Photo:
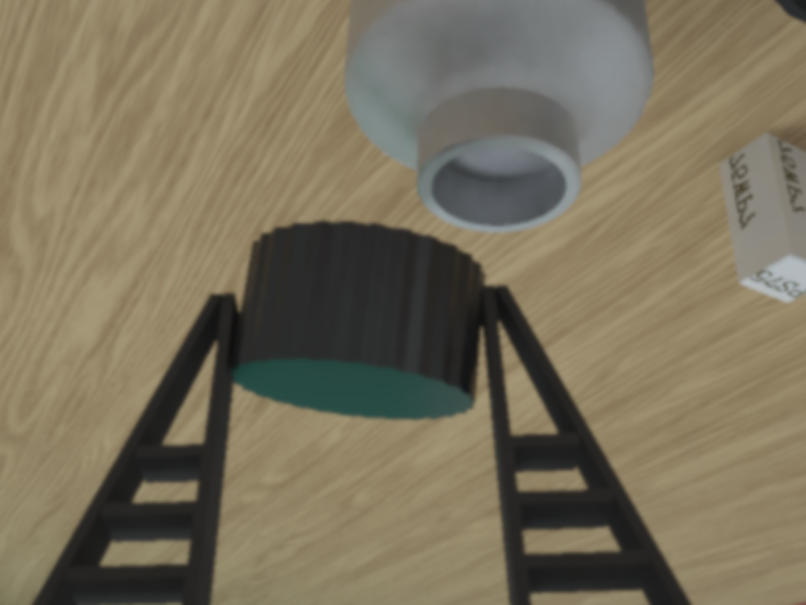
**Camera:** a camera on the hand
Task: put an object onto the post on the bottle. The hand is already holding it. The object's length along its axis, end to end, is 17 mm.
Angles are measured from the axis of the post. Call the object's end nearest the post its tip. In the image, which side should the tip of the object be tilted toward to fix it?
Left

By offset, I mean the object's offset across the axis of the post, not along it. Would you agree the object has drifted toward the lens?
Yes

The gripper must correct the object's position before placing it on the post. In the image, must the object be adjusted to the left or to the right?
To the right

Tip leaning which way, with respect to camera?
Toward the camera.

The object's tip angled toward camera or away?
toward
